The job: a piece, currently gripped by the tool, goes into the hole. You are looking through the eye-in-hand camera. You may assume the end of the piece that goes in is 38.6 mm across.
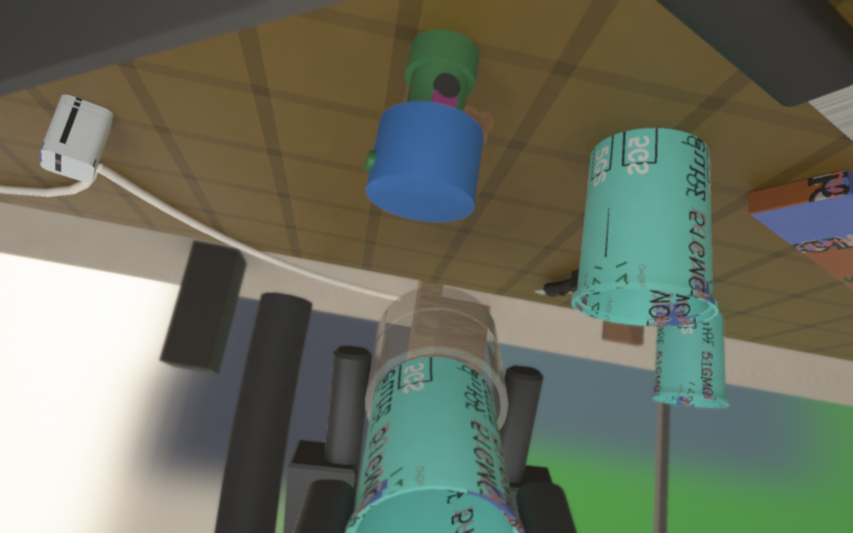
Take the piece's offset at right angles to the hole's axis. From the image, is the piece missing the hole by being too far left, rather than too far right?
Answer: Yes
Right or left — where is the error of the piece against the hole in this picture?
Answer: Left
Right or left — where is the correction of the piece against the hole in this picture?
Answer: Right
